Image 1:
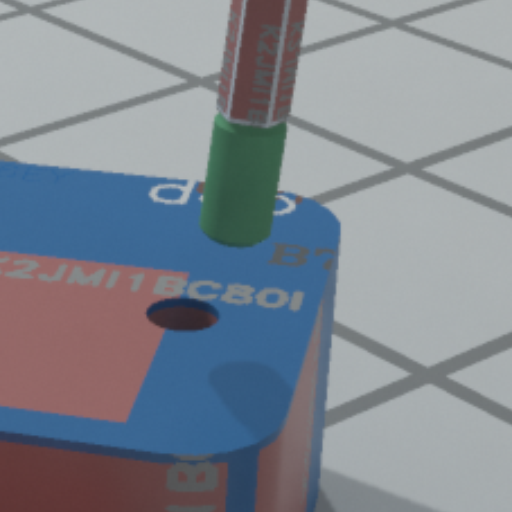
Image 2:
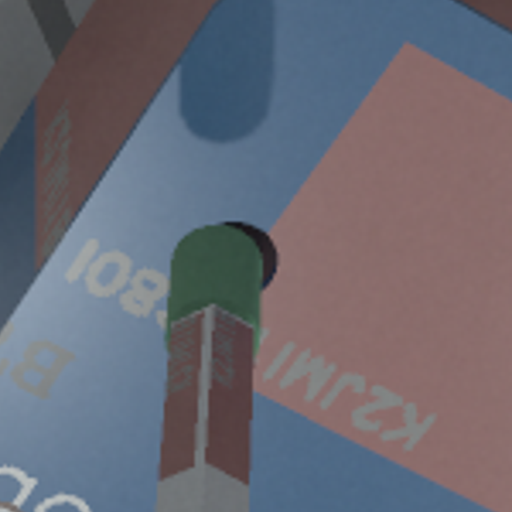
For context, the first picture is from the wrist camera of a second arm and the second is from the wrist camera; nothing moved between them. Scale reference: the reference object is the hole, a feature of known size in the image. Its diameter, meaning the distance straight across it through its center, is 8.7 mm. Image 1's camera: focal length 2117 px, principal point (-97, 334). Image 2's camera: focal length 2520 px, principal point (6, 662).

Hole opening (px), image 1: (182, 314)
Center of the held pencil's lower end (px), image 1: (233, 236)
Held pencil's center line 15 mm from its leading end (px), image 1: (252, 111)
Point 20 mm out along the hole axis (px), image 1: (190, 158)
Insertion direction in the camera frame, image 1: [0.02, 0.88, 0.47]
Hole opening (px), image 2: (232, 262)
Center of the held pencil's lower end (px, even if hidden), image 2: (216, 259)
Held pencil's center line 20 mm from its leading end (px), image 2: (209, 379)
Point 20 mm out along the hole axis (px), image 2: (245, 376)
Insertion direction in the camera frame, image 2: [0.01, -0.63, 0.78]
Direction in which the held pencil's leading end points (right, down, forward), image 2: [0.09, -0.61, 0.78]
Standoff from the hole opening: 1.4 cm
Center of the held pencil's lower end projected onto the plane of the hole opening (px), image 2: (209, 185)
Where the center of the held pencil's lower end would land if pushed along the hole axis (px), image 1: (227, 343)
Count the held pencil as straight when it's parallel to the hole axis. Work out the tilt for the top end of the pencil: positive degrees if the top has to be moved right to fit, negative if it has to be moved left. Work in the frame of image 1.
-5°
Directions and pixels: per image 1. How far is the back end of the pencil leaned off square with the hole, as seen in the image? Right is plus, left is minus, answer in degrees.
5°
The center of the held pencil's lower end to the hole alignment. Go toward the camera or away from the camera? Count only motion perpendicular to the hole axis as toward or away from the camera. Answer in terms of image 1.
Away
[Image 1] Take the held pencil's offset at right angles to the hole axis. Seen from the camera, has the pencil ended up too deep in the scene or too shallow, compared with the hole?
Too shallow
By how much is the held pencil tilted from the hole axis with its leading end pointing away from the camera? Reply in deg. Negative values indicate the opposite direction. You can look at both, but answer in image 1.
-1
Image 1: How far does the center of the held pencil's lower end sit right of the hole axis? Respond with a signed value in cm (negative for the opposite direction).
0.5
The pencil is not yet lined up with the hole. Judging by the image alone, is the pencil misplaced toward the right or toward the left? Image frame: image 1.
Toward the right
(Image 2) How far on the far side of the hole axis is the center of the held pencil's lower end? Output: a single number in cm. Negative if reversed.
-0.8
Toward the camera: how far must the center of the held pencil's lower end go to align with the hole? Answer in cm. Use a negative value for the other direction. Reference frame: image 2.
-0.8
